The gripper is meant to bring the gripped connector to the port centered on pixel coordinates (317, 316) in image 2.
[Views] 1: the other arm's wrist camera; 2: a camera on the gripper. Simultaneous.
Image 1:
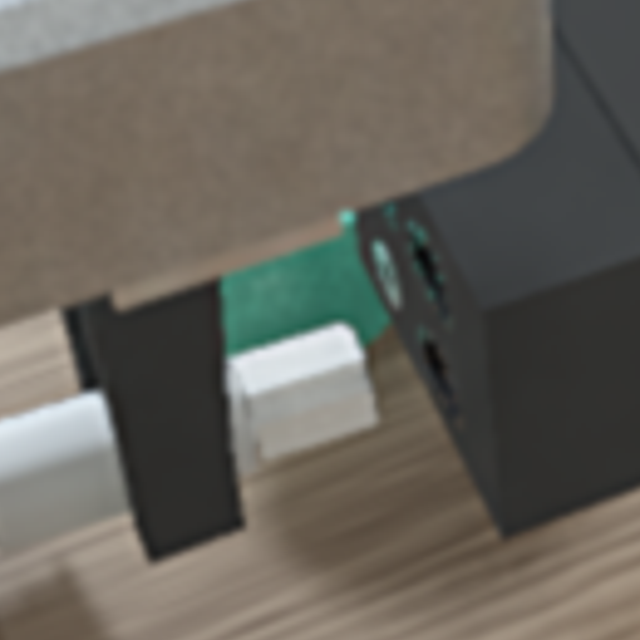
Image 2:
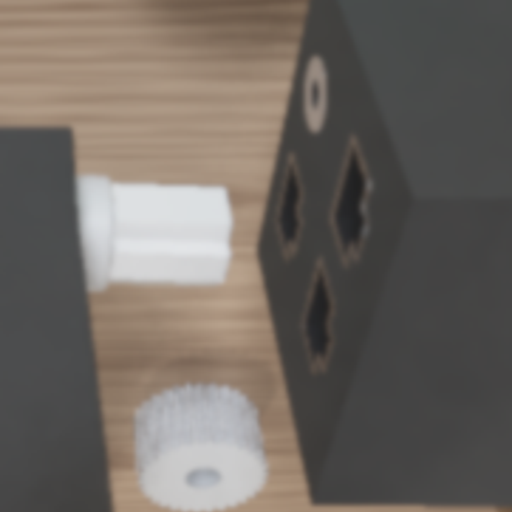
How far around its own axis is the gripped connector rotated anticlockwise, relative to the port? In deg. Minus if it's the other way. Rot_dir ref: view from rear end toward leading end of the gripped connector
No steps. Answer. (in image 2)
0.0

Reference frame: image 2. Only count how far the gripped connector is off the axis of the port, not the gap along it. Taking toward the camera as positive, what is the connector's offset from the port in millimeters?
-8.6 mm

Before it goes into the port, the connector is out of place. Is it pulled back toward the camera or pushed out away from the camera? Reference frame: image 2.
Pushed out

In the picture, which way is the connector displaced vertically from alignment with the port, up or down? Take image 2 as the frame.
Up
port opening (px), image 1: (430, 276)
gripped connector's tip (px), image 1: (362, 372)
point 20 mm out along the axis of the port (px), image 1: (273, 330)
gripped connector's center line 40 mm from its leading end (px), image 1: (40, 475)
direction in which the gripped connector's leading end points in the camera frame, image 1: [0.91, -0.26, 0.33]
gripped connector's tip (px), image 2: (221, 237)
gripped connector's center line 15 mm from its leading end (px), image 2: (108, 233)
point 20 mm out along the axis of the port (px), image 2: (154, 315)
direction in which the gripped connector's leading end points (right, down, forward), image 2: [1.00, 0.04, 0.03]
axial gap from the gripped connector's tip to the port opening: 9.9 mm
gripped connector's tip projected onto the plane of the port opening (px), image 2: (297, 238)
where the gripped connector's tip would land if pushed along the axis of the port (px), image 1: (437, 346)

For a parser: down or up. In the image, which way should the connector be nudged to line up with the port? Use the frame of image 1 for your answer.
up

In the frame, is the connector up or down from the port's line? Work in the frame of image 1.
It's down from the line in the frame.
